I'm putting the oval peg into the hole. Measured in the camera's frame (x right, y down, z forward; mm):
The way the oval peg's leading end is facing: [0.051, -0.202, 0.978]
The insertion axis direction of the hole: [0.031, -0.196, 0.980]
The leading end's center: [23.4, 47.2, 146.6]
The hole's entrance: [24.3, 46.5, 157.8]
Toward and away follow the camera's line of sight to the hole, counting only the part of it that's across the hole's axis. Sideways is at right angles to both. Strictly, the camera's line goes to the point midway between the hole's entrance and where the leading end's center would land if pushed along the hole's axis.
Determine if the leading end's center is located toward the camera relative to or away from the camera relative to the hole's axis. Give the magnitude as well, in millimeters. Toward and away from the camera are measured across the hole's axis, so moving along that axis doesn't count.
1.7 mm toward
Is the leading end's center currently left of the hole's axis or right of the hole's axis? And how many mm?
0.1 mm left
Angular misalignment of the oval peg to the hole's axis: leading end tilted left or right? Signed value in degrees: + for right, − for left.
1
